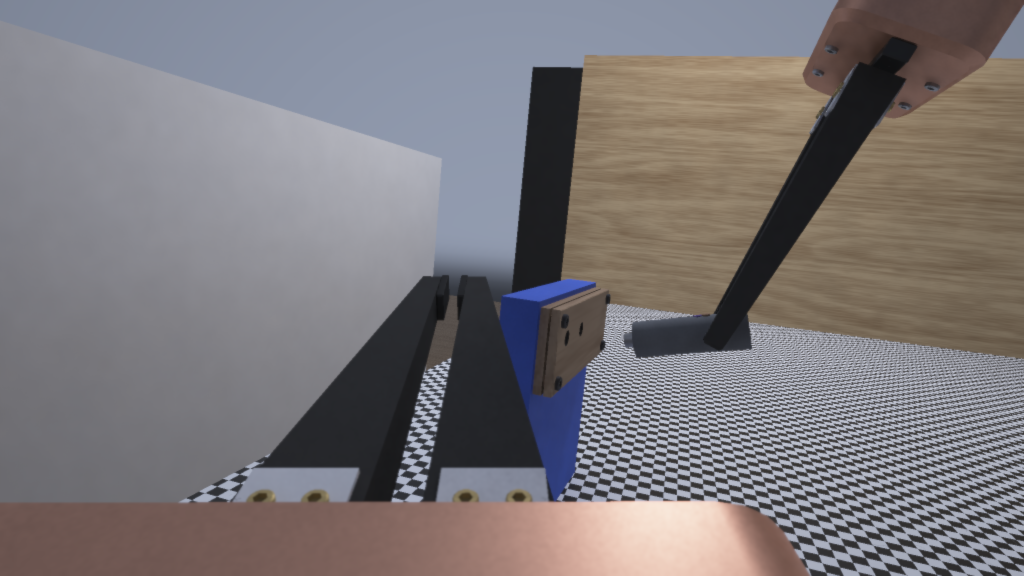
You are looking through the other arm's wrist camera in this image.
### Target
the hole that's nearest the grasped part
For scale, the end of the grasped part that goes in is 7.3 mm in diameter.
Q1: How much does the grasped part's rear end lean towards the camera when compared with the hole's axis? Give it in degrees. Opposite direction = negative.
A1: 3
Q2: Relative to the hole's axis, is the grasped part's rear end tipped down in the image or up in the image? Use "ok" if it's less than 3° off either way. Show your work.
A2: Tip at (625, 340)
50 mm back along its center line: (732, 331)
If it were straight, that would be at (732, 358)
The difference has a component of 26.4 px up in the image
At about 2.15 px/mm, that's 26.4 / 2.15 = 12.3 mm
Its rear end leans asin(12.3 / 50) = 14° that way, so its tip points down in the image
Answer: up
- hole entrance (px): (581, 329)
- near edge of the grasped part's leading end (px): (623, 340)
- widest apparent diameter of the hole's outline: 15 px
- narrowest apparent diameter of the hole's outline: 3 px
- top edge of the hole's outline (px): (582, 321)
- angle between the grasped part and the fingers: 54°
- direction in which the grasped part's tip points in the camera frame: [-0.92, 0.12, 0.37]
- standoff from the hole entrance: 22.6 mm
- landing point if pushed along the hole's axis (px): (580, 333)
